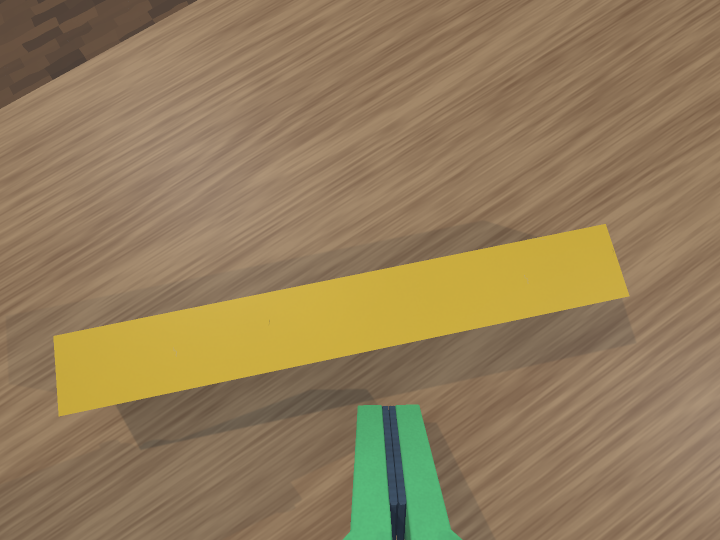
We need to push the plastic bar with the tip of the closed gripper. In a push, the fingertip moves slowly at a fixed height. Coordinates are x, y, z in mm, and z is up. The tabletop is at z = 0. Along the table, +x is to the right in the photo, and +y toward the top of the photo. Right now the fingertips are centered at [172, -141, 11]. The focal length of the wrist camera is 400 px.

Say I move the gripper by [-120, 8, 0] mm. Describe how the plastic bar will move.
It slides along with almost no turn.
